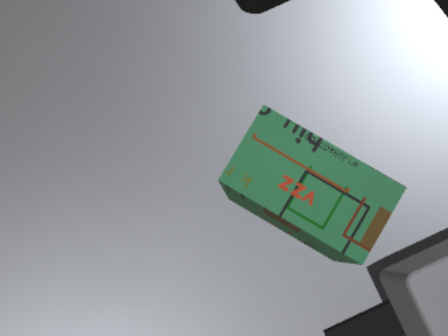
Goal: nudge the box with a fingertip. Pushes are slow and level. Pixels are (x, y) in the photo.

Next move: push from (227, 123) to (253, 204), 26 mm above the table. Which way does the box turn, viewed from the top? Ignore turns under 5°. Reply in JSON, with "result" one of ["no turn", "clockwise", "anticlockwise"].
{"result": "anticlockwise"}
